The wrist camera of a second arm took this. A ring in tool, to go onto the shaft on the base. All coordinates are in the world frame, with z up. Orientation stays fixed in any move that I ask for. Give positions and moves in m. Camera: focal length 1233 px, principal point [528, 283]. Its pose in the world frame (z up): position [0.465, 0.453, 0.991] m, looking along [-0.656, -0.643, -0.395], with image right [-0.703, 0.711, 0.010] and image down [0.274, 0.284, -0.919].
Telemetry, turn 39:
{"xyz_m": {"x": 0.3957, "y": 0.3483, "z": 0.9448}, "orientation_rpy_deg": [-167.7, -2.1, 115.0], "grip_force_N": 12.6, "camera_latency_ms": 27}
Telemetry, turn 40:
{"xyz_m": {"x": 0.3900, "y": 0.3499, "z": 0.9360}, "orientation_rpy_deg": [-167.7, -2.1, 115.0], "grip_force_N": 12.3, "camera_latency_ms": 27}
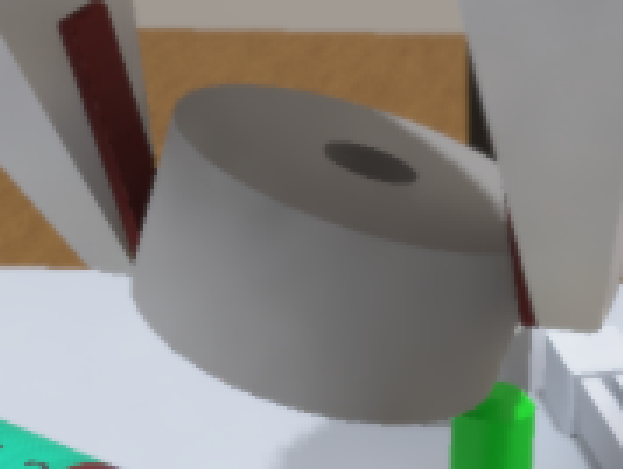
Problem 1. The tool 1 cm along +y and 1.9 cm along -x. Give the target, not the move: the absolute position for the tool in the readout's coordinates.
{"x": 0.3710, "y": 0.3599, "z": 0.9360}
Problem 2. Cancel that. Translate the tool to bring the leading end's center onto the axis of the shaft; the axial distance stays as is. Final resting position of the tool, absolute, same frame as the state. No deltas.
{"x": 0.3746, "y": 0.3631, "z": 0.9350}
